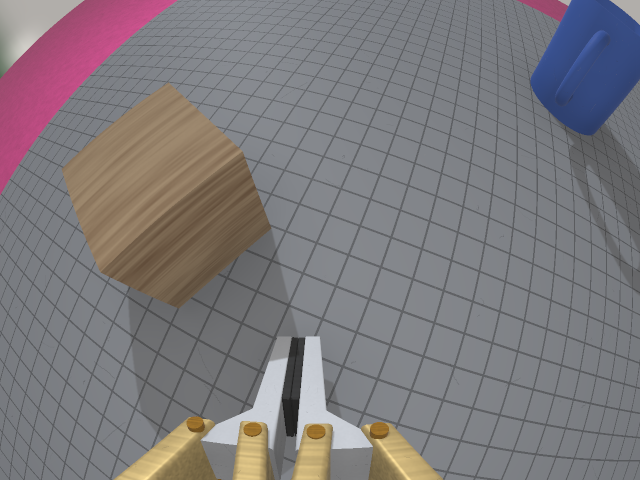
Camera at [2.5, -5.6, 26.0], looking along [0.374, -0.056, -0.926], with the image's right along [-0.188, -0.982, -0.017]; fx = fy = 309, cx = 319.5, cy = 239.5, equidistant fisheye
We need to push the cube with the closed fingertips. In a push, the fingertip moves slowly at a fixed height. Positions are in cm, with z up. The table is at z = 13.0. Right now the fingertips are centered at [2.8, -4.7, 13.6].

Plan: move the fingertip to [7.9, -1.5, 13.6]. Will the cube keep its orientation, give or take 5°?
Yes
